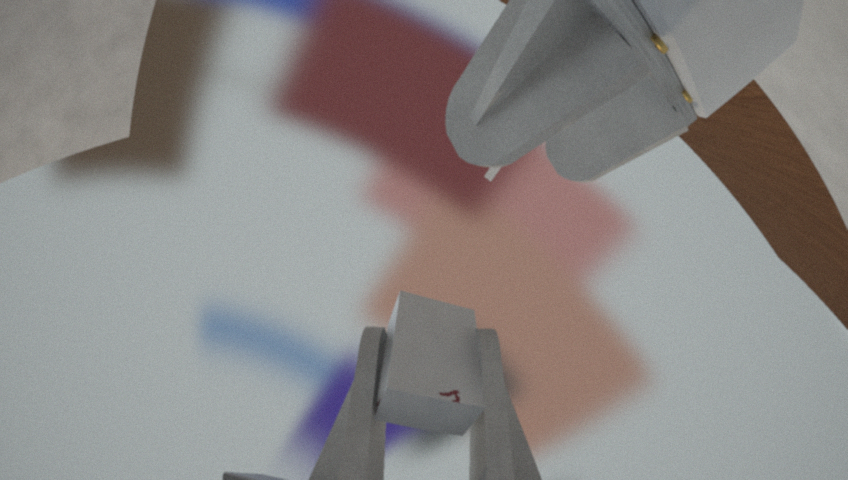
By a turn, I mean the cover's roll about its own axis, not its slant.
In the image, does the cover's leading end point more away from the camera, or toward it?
Away
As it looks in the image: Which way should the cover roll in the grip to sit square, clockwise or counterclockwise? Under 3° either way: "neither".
Counterclockwise
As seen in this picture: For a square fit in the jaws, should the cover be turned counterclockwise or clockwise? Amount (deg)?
Counterclockwise, 18°
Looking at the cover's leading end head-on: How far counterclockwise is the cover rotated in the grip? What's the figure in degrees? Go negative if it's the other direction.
18
